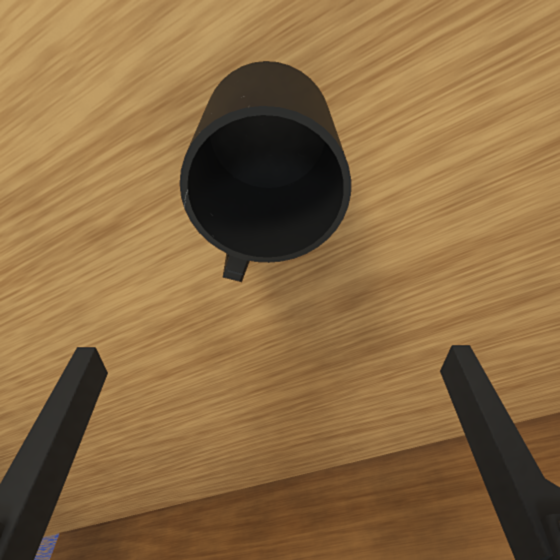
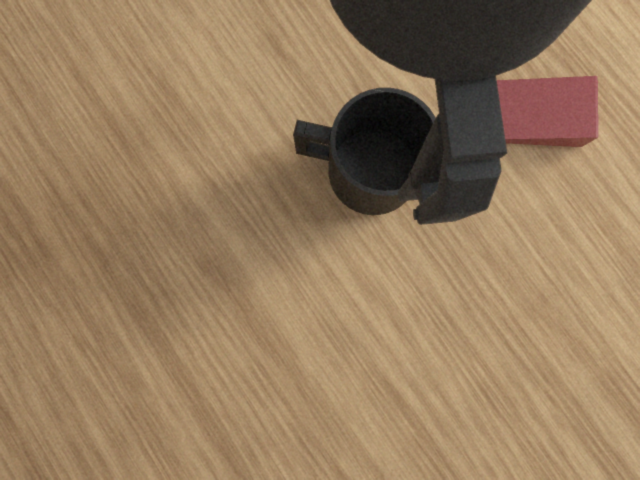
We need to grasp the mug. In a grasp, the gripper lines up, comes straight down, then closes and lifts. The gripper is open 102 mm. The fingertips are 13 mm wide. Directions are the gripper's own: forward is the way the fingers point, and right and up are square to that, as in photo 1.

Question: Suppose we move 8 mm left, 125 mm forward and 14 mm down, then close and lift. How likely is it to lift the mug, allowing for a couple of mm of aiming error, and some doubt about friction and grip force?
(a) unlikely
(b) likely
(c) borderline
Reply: b

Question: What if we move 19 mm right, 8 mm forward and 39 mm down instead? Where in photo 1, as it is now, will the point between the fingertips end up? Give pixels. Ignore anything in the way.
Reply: [325, 405]

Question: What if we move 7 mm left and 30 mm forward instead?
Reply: [254, 292]
